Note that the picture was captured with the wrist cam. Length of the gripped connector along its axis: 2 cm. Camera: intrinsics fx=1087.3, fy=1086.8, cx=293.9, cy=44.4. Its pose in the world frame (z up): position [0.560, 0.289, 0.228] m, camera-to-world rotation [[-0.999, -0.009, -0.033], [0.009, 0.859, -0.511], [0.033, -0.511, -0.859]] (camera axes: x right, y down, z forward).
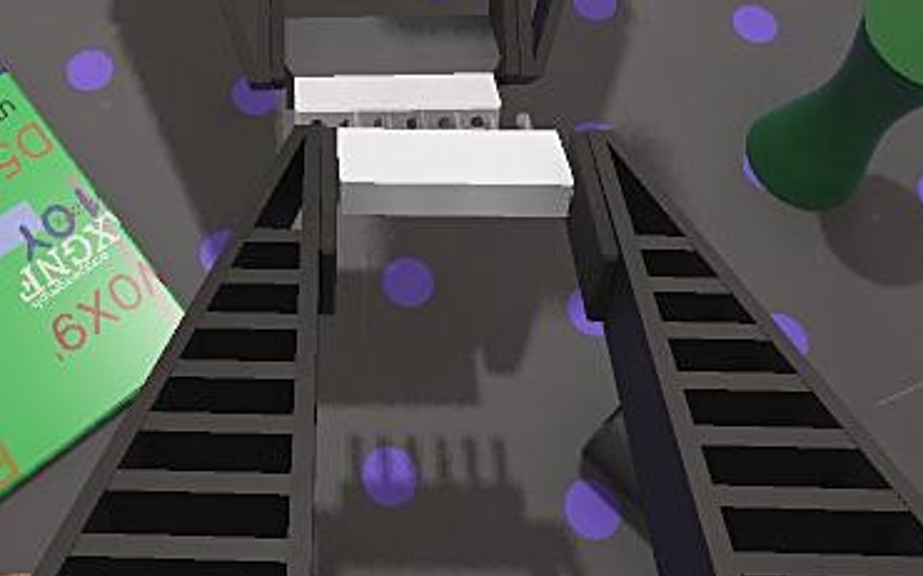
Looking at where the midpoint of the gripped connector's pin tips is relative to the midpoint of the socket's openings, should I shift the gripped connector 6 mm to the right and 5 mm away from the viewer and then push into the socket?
Not yet. That move goes the wrong way. Tilt the gripped connector's back end 6° away from the viewer, pivoting on its leading end. Move the gripped connector 6 mm to the left and 5 mm away from the viewer. Then guide it straight in.

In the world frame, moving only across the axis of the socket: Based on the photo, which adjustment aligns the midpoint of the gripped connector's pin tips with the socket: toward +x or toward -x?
+x

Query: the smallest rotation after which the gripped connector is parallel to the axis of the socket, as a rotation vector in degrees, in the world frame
[-6, 0, 1]

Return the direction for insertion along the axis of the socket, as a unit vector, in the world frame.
[0.00, -0.92, -0.38]
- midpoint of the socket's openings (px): (397, 125)
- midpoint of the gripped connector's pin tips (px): (438, 117)
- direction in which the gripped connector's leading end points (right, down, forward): [0.00, -0.51, 0.86]
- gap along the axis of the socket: 5 mm
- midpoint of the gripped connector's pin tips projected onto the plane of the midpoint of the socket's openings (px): (434, 94)
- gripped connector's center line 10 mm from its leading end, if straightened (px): (447, 162)
